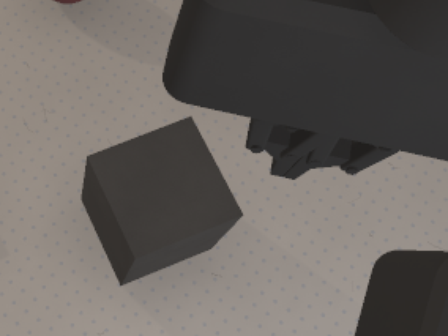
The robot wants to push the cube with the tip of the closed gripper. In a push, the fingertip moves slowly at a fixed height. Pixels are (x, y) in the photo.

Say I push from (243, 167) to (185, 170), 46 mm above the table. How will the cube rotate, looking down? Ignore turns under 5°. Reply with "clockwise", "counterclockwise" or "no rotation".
counterclockwise

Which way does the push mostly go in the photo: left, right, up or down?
left
